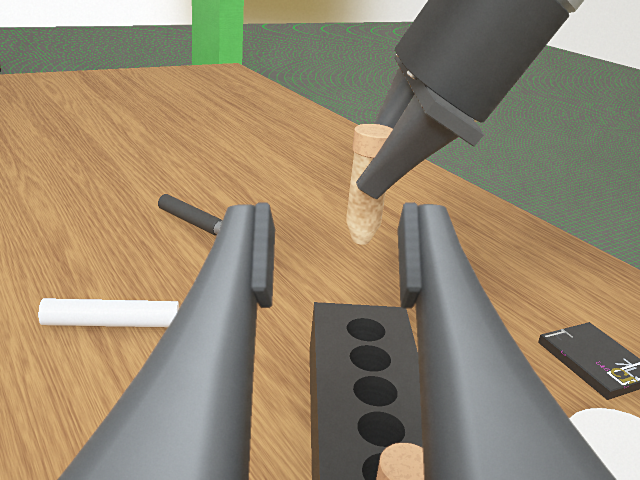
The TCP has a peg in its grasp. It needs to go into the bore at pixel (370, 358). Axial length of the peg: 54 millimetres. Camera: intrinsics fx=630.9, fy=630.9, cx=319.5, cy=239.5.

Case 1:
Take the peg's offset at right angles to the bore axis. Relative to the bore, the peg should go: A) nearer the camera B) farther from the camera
A

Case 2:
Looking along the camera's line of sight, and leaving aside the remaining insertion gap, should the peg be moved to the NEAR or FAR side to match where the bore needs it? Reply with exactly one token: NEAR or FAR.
NEAR

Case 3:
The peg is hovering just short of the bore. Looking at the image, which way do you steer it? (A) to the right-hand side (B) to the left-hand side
A

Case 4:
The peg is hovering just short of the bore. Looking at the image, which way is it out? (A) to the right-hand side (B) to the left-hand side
B

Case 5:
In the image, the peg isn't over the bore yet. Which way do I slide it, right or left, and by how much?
Right, 12.0 mm
